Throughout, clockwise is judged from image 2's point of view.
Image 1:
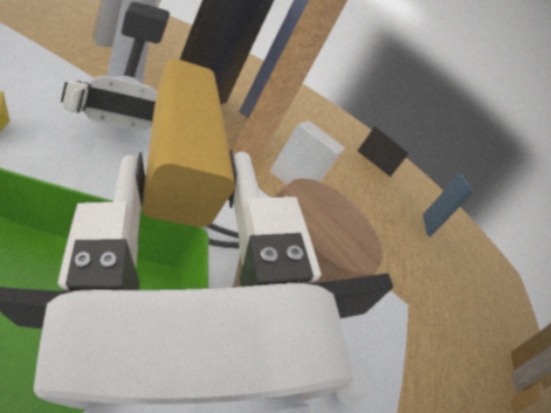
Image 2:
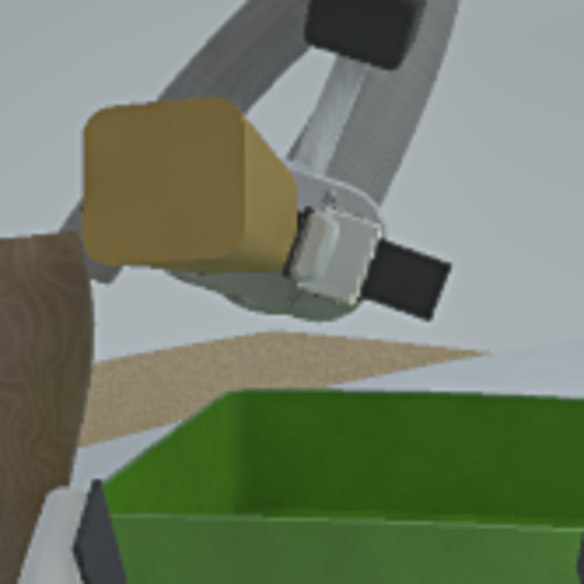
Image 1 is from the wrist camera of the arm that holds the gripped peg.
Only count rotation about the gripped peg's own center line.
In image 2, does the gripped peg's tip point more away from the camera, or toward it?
toward
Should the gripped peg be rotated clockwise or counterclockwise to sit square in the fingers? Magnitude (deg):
clockwise, 20°
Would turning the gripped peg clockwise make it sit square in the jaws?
yes
